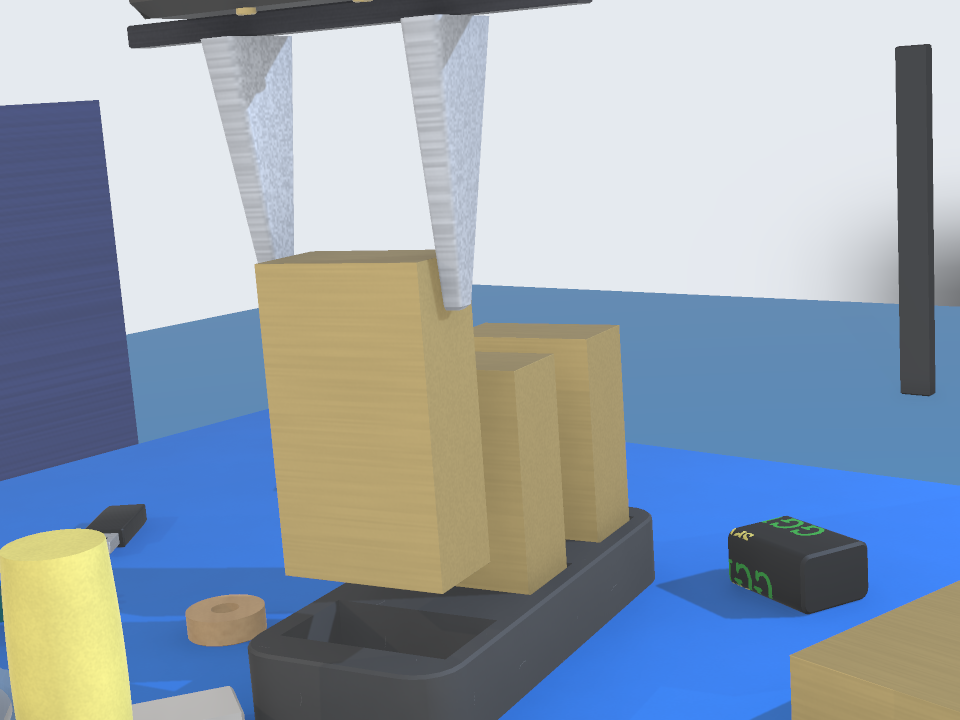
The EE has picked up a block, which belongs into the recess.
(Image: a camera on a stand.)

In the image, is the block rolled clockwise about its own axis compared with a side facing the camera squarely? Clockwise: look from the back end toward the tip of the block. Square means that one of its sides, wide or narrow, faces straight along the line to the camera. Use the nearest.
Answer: Yes

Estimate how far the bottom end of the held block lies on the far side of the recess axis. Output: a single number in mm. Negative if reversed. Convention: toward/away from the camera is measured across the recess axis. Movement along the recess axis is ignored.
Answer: 0.4

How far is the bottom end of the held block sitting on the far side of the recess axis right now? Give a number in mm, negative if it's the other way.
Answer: 0.4
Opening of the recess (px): (388, 627)
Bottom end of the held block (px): (387, 568)
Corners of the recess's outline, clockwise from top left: (280, 635), (338, 599), (497, 620), (445, 659)
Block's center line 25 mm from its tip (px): (379, 478)
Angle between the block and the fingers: 0°
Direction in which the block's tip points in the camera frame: [0.07, 0.98, 0.18]
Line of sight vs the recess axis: 69°
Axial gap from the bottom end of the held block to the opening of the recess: 16.3 mm
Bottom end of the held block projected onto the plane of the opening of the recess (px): (392, 626)
